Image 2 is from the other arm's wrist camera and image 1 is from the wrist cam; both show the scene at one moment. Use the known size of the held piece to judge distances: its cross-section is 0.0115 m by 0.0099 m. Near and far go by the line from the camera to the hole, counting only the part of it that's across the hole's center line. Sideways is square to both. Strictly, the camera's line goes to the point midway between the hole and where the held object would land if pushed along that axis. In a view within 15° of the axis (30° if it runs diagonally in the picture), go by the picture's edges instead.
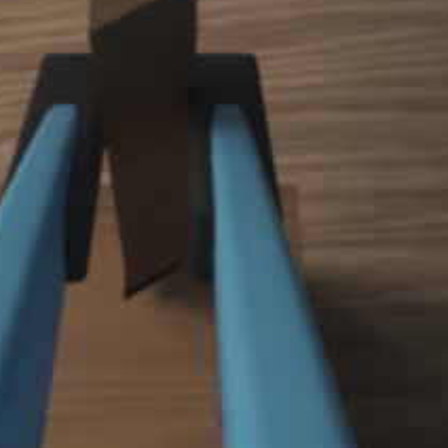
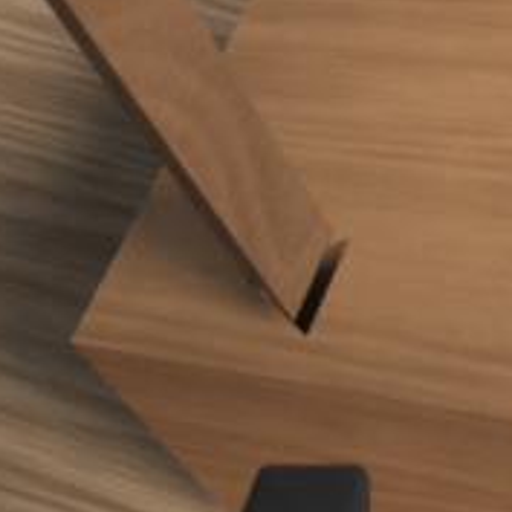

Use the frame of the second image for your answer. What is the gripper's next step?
It's lined up and straight, so guide it straight in.
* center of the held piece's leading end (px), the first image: (150, 251)
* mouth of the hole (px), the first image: (148, 257)
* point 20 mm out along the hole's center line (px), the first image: (145, 217)
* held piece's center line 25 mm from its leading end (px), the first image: (145, 198)
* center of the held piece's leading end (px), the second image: (287, 271)
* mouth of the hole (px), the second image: (299, 282)
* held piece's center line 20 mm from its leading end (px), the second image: (214, 165)
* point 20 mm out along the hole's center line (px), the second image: (227, 177)
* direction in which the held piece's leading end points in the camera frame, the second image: [0.25, 0.64, 0.73]
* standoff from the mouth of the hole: 2.5 mm
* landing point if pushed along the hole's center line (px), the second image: (296, 283)
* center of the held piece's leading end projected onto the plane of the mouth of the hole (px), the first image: (150, 256)
